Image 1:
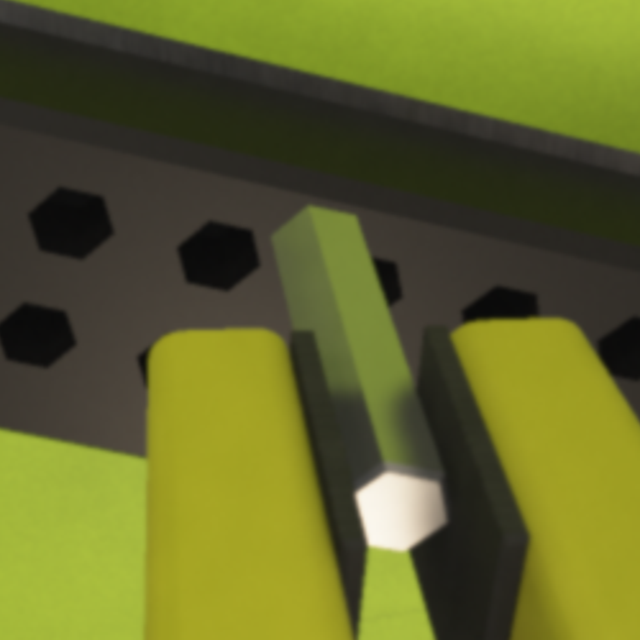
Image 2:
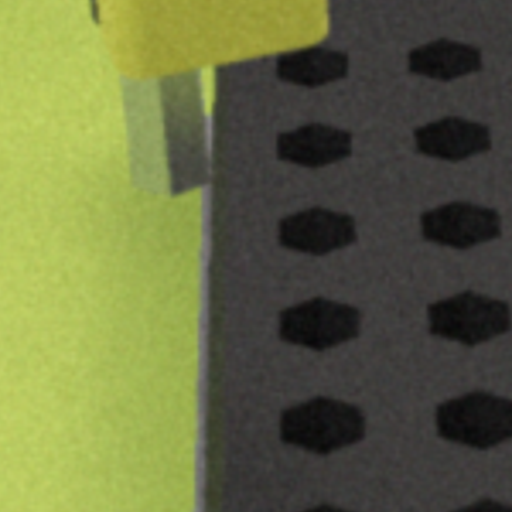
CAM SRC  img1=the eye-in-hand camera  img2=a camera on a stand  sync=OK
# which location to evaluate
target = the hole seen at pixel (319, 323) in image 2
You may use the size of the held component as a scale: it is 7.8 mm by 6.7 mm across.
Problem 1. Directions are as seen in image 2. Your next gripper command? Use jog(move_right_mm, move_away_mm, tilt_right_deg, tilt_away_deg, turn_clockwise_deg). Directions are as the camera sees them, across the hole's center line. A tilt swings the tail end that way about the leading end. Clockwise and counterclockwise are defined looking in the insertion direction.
jog(11.6, -3.5, 0, 0, 1)

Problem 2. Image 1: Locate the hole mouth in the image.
(218,256)

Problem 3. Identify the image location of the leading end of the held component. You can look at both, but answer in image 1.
(316,242)

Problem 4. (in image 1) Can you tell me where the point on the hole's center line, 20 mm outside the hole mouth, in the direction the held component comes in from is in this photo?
(243,392)

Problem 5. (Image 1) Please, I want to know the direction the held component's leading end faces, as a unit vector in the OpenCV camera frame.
[-0.01, -0.54, 0.84]

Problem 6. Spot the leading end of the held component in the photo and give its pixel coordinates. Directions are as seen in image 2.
(171,176)

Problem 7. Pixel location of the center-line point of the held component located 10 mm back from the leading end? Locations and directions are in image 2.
(161,80)

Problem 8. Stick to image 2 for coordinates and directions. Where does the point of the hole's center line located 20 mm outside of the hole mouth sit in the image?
(303,133)

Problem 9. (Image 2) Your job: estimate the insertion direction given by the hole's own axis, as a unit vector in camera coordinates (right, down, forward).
[0.14, 0.88, 0.45]

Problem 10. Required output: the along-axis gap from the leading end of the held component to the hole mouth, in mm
14

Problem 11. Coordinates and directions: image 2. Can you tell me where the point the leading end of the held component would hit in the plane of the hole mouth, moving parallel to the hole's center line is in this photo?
(185,309)

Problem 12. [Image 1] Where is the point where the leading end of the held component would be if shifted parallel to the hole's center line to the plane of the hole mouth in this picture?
(291,154)

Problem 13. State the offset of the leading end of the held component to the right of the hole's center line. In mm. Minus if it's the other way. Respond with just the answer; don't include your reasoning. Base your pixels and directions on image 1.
8
